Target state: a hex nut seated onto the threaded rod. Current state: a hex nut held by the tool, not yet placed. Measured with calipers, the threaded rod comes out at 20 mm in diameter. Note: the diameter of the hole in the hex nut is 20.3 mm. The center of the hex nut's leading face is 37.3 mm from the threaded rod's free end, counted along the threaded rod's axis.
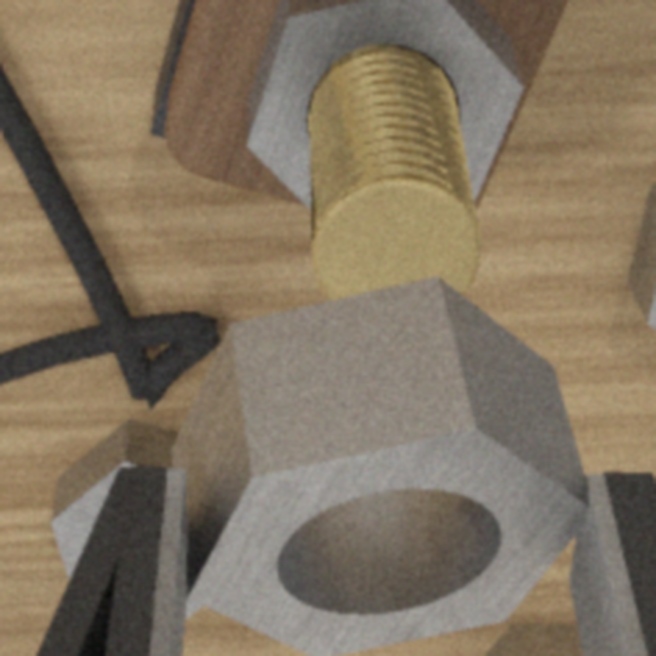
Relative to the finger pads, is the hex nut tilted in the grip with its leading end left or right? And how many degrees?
8° left
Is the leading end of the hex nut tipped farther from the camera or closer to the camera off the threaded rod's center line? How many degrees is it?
18° closer
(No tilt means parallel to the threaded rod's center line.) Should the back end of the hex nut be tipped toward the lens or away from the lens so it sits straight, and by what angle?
Toward the lens, 18°
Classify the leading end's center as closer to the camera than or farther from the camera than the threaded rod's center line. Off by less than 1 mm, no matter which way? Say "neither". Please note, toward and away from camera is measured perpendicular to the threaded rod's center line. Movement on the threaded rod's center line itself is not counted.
closer
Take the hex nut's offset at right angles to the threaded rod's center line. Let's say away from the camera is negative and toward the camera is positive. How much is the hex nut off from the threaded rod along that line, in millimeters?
+5.6 mm
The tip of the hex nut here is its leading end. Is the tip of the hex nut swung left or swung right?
It's swung left.
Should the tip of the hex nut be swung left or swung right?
It should be swung right.
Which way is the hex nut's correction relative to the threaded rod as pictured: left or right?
Right
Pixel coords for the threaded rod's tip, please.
[396, 258]
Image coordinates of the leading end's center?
[359, 406]
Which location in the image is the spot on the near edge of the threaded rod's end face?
[392, 187]
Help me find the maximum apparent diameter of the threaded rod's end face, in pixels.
159
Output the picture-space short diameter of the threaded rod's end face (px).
138
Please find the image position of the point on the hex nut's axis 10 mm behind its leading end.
[376, 491]
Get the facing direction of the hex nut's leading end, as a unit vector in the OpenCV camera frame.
[-0.11, -0.83, 0.55]
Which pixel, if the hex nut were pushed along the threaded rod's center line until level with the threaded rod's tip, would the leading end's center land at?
[349, 219]
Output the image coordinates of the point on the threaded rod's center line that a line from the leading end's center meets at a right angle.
[415, 449]
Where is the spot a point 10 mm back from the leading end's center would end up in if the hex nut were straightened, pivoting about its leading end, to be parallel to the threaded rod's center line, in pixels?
[362, 469]
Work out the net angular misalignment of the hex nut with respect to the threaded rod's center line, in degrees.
19
